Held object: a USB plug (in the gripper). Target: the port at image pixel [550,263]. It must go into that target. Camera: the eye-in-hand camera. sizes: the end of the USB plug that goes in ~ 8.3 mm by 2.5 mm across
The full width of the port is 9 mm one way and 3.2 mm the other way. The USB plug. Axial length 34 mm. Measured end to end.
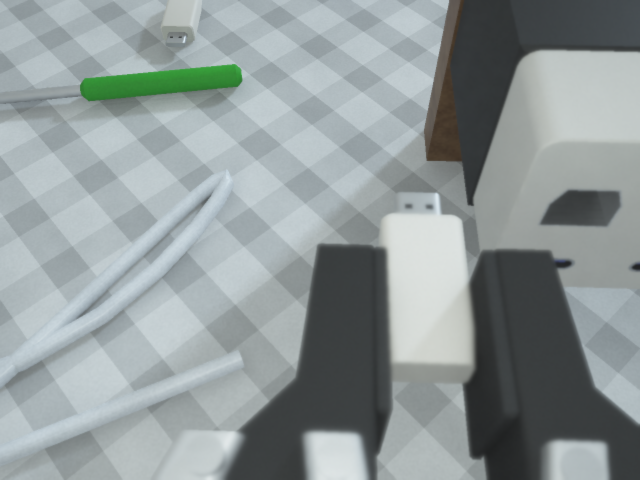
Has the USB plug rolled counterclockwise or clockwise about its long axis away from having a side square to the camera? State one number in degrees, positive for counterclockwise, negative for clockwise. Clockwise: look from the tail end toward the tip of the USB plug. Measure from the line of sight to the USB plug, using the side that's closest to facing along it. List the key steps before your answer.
Across its tip, its midline runs from (394, 195) to (439, 196)
Square to the camera, that would run from (394, 197) to (440, 194)
So it's rolled about 10° clockwise
So: -10
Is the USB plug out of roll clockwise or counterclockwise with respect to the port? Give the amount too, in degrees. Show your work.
Across its tip, its midline runs from (394, 195) to (439, 196)
Matched to the port, that would run from (394, 195) to (439, 196)
So it's rolled about 0°
So: 0°
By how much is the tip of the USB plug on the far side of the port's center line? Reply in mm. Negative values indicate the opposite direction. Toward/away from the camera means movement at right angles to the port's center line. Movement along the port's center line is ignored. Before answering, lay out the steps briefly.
Tip at (417, 196), port at (550, 263)
Gap along the axis ≈ 3.0 mm
Pushed straight in, it lands at (416, 183)
Its miss has a component of 97.7 px toward the camera
Scale that way ≈ 2.83 px/mm
Offset = 97.7 / 2.83 = 34.5 mm
So: -34.5
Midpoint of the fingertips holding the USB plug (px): (424, 282)
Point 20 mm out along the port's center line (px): (568, 349)
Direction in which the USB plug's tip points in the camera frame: [0.04, -0.83, 0.56]
